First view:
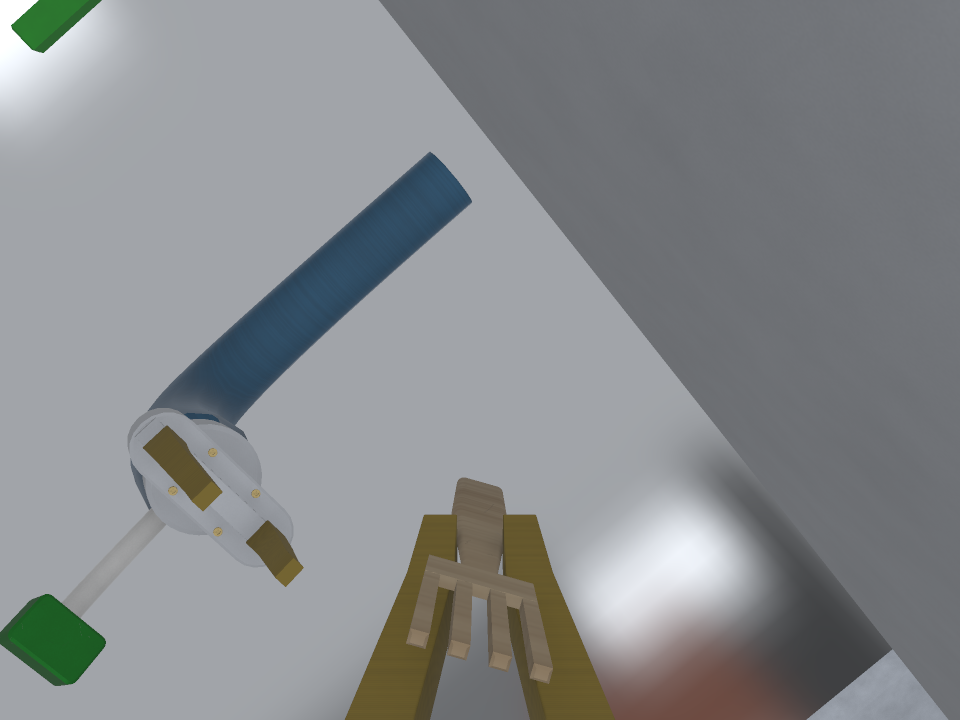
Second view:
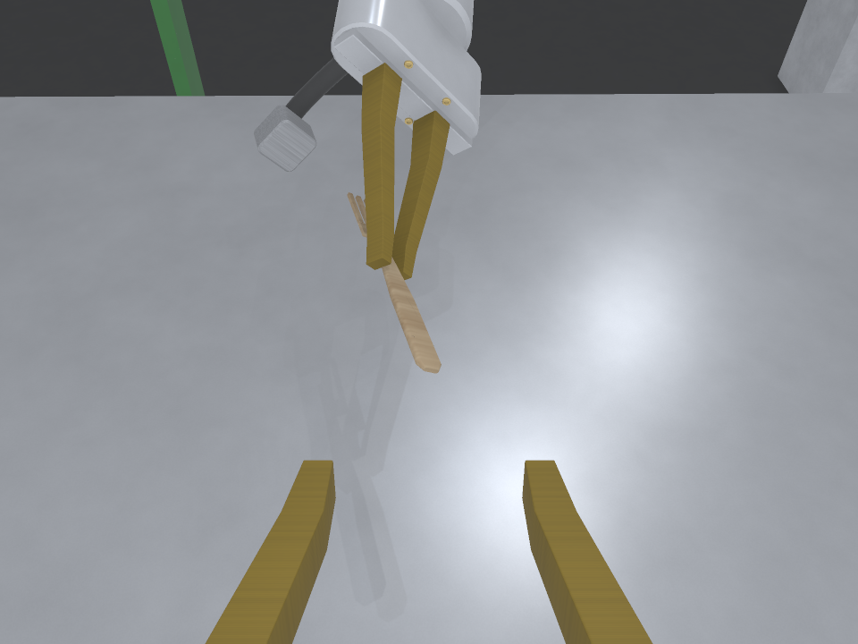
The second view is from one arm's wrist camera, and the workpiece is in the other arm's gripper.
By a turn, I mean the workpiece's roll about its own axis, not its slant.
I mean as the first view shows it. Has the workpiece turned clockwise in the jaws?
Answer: Yes

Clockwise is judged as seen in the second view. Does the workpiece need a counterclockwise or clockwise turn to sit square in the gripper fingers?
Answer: Clockwise

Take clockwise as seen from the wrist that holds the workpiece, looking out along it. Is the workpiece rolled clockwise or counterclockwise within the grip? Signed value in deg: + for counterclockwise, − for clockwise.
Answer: -16

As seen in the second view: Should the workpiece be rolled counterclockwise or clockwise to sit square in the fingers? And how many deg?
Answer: 16° clockwise

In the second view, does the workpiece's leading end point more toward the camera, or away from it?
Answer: Toward
